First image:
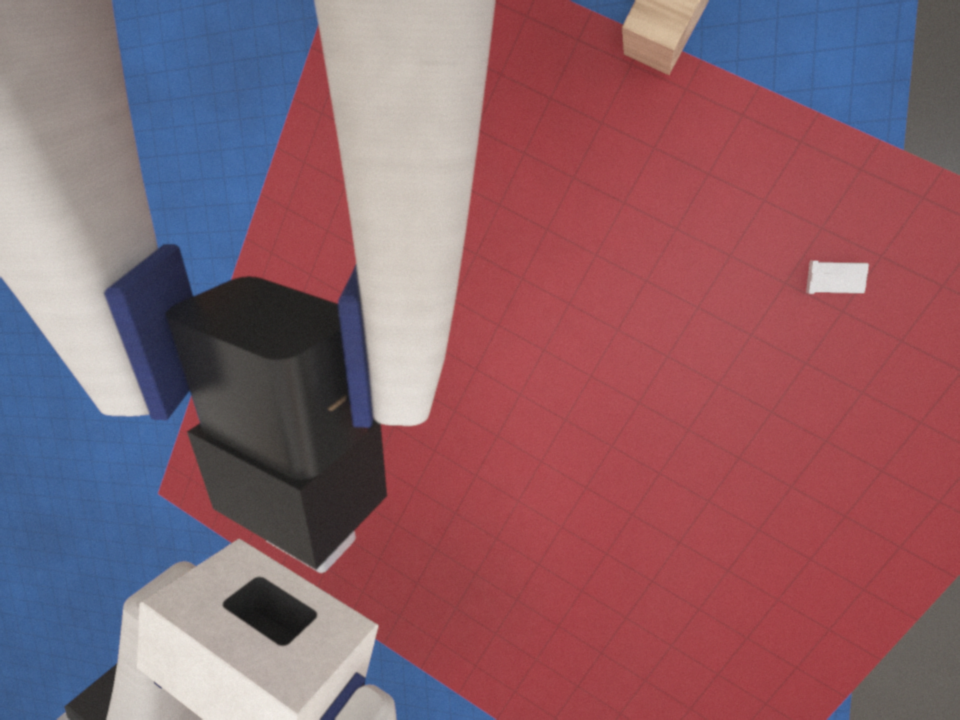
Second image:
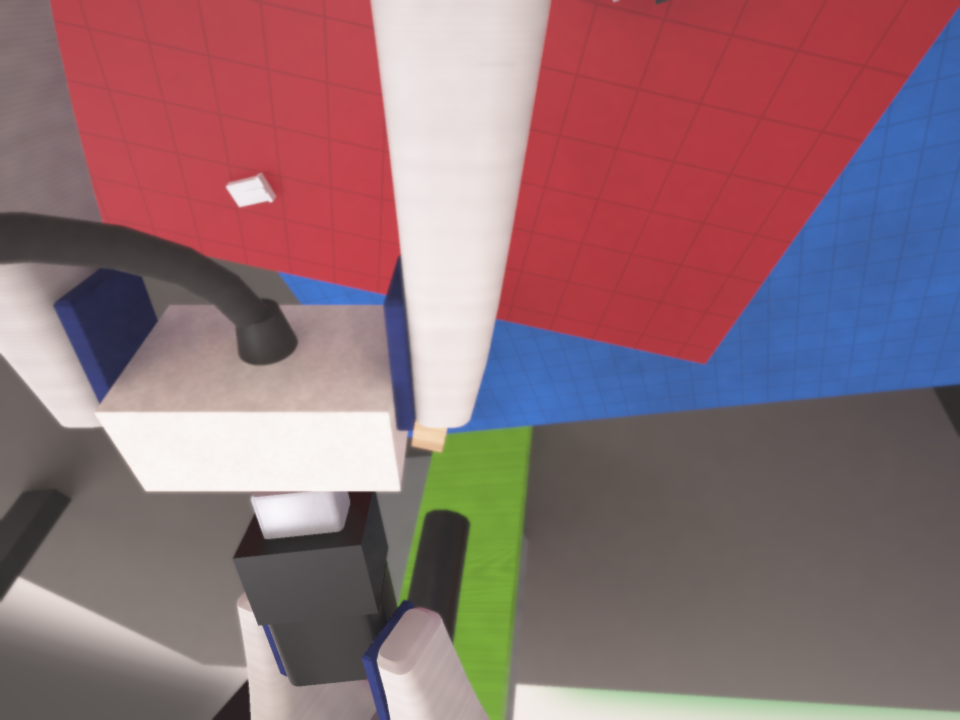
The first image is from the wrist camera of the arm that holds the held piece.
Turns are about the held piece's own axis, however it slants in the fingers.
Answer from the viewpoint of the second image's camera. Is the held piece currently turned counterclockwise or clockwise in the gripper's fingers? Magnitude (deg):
counterclockwise, 28.7 deg
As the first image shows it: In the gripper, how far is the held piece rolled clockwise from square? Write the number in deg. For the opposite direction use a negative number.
28.7
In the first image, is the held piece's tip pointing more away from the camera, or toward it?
away
